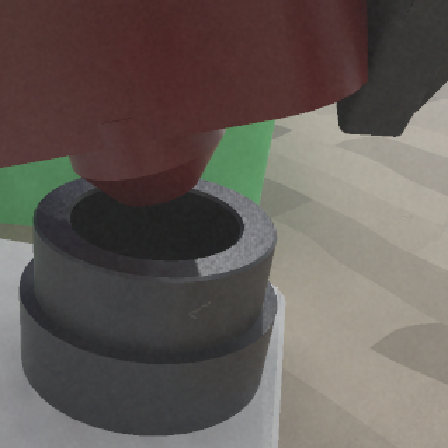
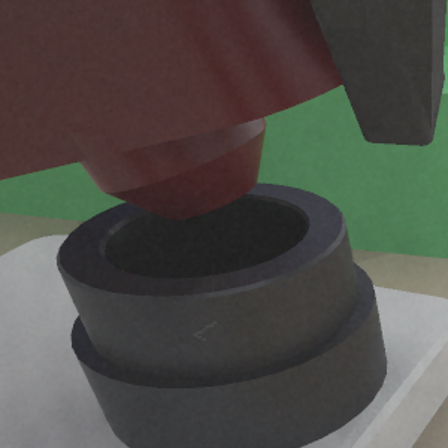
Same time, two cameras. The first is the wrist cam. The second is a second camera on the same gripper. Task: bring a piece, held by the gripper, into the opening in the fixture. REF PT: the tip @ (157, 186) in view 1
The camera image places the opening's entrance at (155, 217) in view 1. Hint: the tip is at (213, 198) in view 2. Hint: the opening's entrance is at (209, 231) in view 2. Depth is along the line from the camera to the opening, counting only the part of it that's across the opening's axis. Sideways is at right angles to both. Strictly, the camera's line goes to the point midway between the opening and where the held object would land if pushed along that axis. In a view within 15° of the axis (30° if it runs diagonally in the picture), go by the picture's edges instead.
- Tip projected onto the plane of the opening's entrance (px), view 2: (220, 221)
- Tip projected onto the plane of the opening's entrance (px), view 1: (155, 207)
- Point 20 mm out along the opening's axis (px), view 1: (171, 54)
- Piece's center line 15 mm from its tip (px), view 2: (134, 74)
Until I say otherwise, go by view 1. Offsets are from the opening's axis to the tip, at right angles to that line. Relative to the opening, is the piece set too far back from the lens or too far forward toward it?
Too far back from the lens, 2.9 mm.
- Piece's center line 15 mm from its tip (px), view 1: (129, 69)
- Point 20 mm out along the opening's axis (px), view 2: (155, 58)
